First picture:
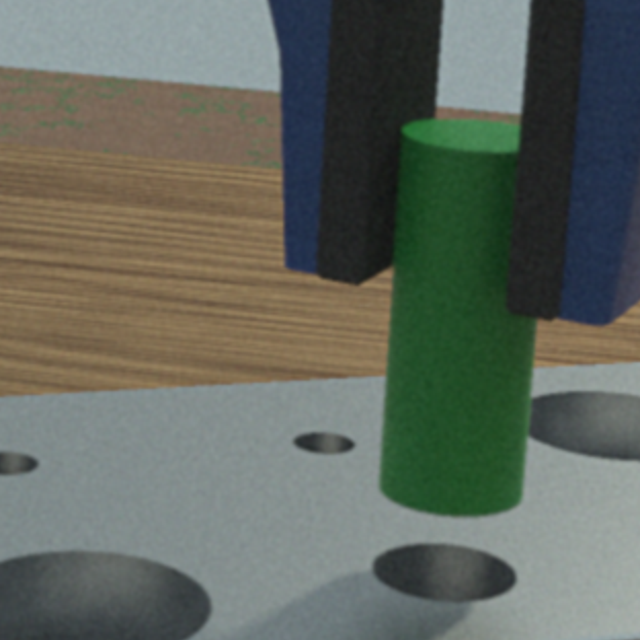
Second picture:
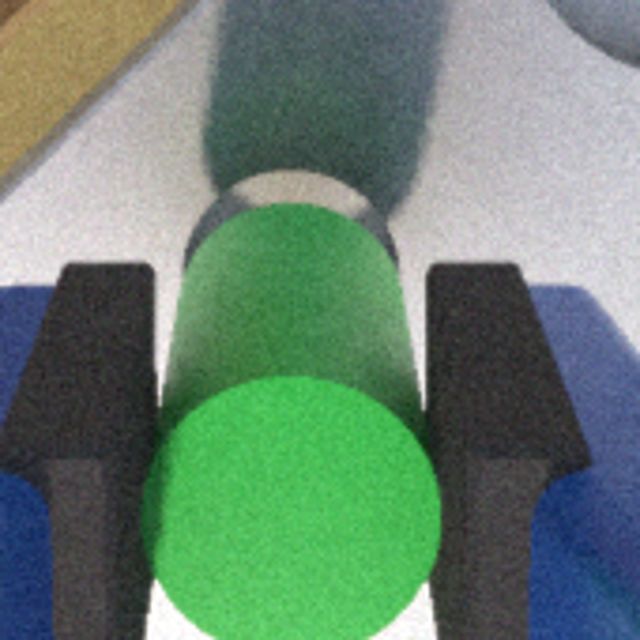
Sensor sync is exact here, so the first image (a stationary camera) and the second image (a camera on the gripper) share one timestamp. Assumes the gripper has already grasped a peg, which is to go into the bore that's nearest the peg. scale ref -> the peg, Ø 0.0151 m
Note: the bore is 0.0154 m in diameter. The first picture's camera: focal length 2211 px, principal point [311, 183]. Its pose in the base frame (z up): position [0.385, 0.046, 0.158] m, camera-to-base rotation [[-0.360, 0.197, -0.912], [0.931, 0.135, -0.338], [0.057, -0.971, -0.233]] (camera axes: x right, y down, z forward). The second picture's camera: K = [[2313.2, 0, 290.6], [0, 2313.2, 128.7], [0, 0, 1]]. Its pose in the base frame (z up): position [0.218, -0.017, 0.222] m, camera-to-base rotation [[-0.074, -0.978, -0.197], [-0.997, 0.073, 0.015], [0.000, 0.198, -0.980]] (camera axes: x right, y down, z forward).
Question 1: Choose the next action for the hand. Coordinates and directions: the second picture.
It's lined up and straight, so slide it straight in.
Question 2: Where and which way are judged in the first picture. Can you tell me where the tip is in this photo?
[450, 489]
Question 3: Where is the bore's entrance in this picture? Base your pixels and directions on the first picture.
[444, 571]
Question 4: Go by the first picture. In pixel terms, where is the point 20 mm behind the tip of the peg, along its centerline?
[464, 305]
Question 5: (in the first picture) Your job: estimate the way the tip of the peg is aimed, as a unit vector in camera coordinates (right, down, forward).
[-0.06, 0.97, 0.23]
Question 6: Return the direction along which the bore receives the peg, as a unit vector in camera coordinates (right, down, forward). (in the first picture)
[-0.06, 0.97, 0.23]
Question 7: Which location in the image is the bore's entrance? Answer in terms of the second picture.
[290, 277]
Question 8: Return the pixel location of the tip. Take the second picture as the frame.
[291, 313]
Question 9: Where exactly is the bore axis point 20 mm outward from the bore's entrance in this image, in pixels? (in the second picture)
[290, 361]
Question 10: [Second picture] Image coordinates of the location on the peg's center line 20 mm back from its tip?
[291, 408]
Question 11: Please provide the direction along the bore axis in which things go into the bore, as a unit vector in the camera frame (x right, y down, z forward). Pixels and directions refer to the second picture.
[0.00, -0.20, 0.98]
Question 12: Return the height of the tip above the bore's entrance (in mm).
9.2
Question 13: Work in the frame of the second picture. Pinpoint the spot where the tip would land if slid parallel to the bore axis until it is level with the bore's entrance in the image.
[291, 277]
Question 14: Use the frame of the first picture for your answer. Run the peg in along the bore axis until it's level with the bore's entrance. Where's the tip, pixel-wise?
[444, 571]
